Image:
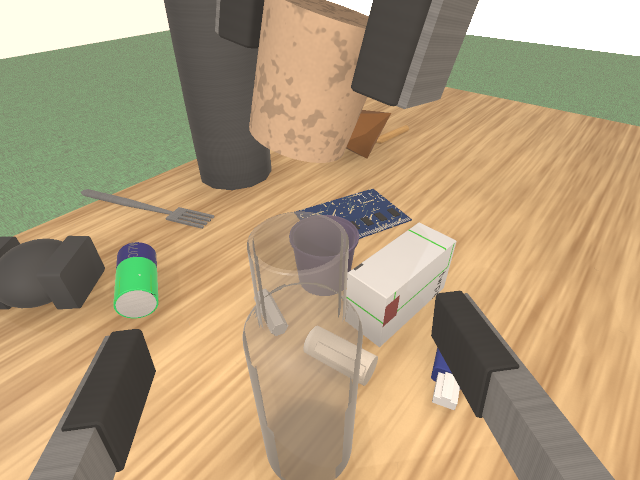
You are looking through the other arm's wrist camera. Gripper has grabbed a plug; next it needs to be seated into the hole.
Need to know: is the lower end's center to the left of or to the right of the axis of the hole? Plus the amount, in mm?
1.3 mm right
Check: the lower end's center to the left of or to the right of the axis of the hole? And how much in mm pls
1.3 mm right
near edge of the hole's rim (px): (299, 270)
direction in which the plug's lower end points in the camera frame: [-0.28, 0.76, 0.59]
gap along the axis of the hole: 29.2 mm
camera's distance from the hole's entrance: 11.0 cm
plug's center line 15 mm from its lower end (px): (313, 76)
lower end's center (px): (297, 137)
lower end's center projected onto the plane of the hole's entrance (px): (302, 231)
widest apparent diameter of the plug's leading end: 98 px
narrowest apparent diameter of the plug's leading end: 38 px
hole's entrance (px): (298, 239)
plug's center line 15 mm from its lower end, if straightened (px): (294, 74)
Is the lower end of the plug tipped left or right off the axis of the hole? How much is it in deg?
16.6° left
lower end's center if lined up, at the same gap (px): (292, 144)
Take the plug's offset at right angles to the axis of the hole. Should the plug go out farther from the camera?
No
